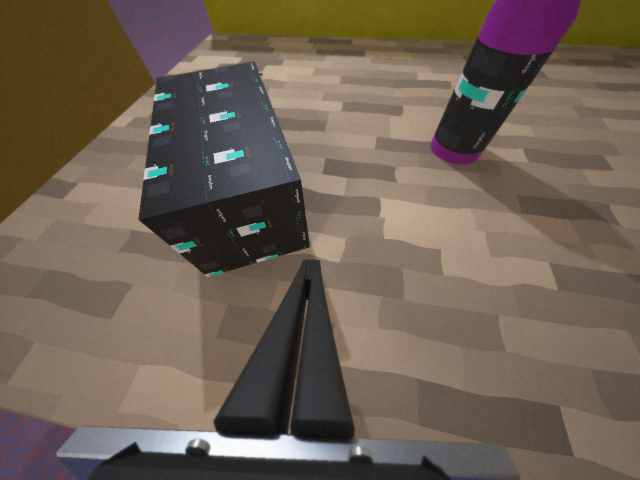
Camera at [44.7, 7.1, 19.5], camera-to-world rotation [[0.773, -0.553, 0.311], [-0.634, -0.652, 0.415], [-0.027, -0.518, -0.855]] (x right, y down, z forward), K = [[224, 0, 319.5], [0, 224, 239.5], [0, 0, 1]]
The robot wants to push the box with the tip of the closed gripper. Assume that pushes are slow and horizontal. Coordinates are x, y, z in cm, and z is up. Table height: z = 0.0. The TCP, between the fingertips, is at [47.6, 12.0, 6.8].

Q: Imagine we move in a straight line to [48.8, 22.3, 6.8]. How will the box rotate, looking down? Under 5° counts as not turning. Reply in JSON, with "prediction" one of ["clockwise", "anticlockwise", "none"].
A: {"prediction": "none"}

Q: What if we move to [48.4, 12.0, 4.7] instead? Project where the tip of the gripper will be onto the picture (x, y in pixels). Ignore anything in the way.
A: [322, 273]

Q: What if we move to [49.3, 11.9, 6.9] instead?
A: [334, 252]

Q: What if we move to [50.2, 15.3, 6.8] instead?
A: [311, 214]

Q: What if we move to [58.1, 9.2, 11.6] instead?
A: [496, 150]
